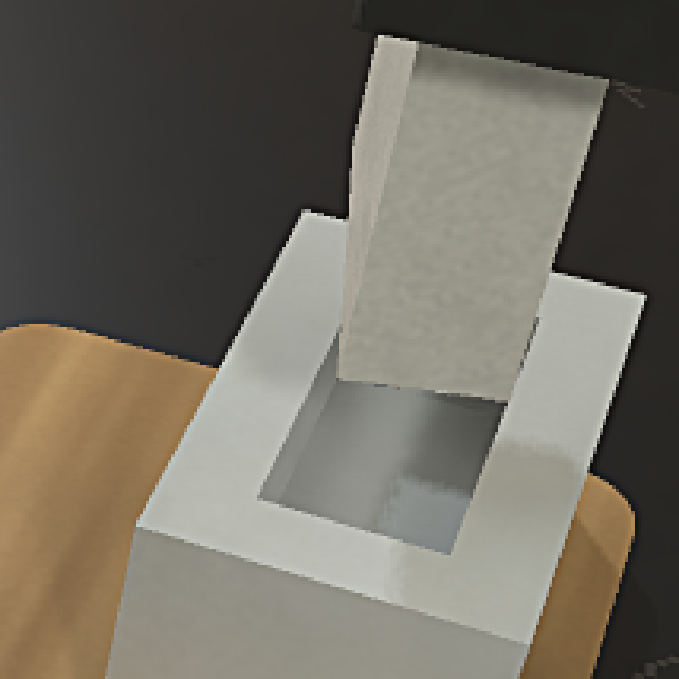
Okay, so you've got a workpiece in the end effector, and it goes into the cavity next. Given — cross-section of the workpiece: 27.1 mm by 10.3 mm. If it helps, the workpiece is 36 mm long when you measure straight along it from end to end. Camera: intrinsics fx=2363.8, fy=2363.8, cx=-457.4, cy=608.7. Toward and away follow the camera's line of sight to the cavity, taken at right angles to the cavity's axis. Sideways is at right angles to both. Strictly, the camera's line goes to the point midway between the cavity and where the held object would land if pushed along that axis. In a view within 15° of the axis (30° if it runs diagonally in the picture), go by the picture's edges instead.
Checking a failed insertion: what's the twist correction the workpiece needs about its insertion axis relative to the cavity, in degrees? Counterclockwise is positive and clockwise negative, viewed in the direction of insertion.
-12°

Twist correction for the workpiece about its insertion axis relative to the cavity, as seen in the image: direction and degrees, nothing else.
clockwise 12°

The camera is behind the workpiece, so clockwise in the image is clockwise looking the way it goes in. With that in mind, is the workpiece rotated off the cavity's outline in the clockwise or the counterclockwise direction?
It's rotated off in the counterclockwise direction.

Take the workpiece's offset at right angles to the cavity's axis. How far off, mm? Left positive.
1.1 mm

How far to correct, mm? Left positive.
-1.1 mm

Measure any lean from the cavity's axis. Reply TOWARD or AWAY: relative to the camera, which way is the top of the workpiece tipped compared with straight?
TOWARD
